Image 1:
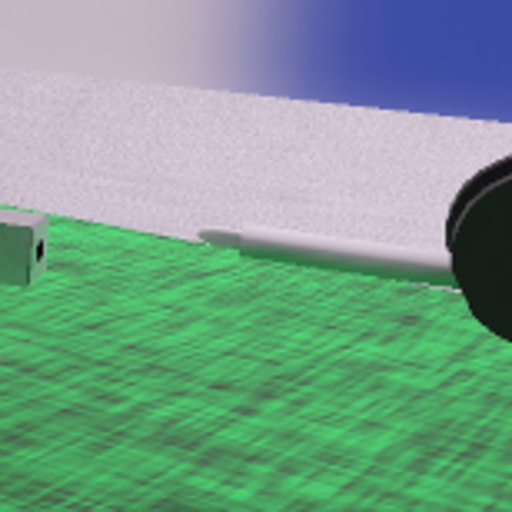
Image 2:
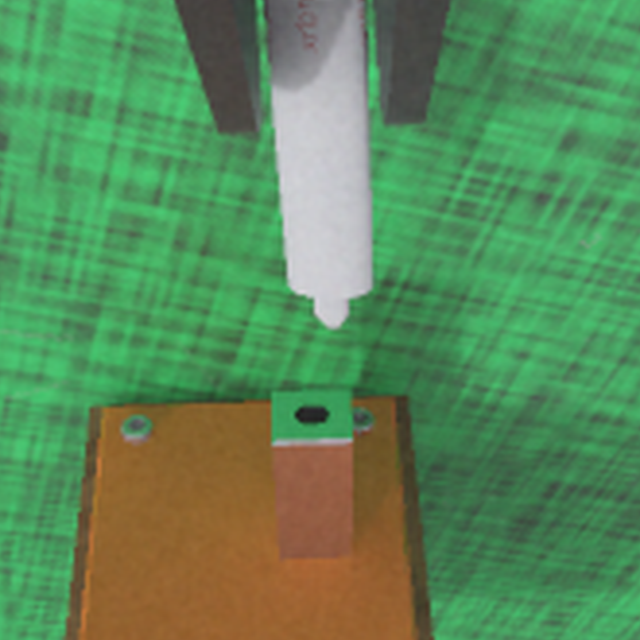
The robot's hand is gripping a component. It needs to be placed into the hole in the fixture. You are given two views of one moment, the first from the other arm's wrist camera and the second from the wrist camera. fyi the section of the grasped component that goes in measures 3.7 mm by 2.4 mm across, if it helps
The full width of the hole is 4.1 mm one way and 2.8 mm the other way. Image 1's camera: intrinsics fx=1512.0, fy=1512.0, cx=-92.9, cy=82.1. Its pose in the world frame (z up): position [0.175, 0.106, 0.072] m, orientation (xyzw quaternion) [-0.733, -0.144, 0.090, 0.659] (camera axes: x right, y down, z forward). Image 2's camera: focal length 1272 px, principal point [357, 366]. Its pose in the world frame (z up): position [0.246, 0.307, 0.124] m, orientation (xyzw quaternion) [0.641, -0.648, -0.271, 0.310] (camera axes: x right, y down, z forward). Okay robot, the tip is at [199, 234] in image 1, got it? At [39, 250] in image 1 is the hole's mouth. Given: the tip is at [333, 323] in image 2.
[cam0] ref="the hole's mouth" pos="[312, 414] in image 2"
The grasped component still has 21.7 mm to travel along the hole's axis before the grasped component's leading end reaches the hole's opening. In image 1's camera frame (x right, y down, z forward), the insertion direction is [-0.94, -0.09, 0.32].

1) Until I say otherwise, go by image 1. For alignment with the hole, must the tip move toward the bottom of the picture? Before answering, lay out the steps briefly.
Tip at [199, 234], hole at [39, 250]
Gap along the axis ≈ 21.7 mm
Pushed straight in, it lands at [38, 214]
Its miss has a component of 36.1 px toward the top of the picture
Scale that way ≈ 7.36 px/mm
Offset = 36.1 / 7.36 = 4.9 mm
=> yes
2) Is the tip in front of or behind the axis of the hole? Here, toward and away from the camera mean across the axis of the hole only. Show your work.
Image 1: tip at [199, 234], hole at [39, 250]
Image 2: tip at [333, 323], hole at [312, 414]
Let g be the gap along the axis, d the offset away from image 1's camera, and s the offset downward in image 1
s ≈ -4.9 mm
In image 1 it looks 20.3 mm out along the axis: 0.97 g + 0.23 d = 20.3
In image 2 it looks 2.4 mm across the axis (right is positive): -0.98 d + 0.2 s = 2.4
Solving: g = 21.7 mm, d = -3.4 mm
=> in front
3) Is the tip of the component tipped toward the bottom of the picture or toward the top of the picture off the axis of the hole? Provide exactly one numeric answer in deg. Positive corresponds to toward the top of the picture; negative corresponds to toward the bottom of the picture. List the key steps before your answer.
Tip at [199, 234]
30 mm back along its center line: [439, 269]
If it were straight, that would be at [441, 264]
The difference has a component of 5.0 px toward the bottom of the picture
At about 8.03 px/mm, that's 5.0 / 8.03 = 0.6 mm
Its back end leans asin(0.6 / 30) = 1° that way, so its tip points toward the top of the picture
=> 1
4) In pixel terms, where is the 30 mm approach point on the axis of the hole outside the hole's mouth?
[262, 280]
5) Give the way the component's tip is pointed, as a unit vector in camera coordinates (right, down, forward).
[-0.95, -0.12, 0.28]
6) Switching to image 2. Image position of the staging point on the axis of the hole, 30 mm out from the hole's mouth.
[308, 229]
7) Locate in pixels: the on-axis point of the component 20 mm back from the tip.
[324, 171]
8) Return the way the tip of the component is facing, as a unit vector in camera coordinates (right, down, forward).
[0.03, 0.68, 0.73]
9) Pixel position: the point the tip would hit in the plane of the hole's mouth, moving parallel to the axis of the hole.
[333, 450]
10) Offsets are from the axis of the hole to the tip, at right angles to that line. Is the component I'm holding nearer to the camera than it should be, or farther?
It's nearer than it should be.
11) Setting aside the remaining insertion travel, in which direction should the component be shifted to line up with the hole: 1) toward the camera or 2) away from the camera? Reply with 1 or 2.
2
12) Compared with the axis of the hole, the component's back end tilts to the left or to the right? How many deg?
left, 2 degrees
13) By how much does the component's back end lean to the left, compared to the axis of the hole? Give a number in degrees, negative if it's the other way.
2
